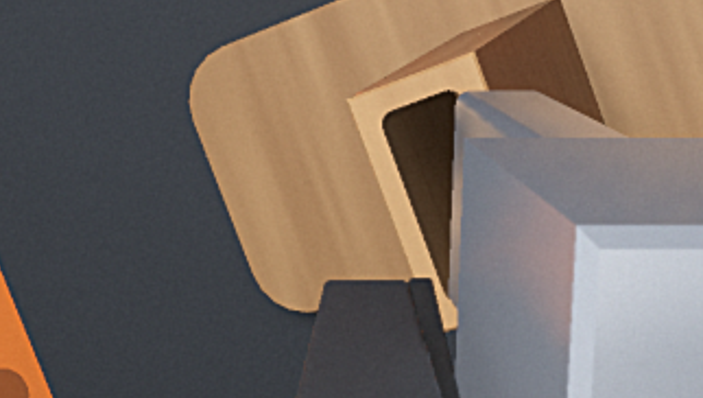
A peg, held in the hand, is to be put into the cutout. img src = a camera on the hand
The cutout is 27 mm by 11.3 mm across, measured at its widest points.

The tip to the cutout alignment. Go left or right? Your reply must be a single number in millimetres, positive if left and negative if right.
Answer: 7.9
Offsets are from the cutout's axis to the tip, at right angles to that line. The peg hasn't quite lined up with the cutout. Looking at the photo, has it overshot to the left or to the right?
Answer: It has overshot to the right.
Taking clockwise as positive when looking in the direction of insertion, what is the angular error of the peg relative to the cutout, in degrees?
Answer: 22°
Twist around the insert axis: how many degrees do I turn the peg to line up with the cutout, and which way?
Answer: 22°, counterclockwise
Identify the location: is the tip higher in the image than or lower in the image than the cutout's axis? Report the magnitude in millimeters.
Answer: higher, 2.9 mm
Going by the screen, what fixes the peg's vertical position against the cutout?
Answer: Bring it lower
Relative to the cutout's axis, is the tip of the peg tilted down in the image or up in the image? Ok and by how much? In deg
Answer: down, 2°
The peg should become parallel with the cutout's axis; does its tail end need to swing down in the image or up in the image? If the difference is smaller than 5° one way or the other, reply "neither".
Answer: neither
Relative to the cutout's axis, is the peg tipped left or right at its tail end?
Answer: right
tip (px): (496, 200)
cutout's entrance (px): (453, 197)
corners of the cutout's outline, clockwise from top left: (377, 115), (458, 85), (529, 279), (448, 305)
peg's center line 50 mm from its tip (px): (593, 287)
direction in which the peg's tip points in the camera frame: [0.00, -0.23, 0.97]
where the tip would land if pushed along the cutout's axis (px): (514, 179)
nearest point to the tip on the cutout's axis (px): (432, 219)
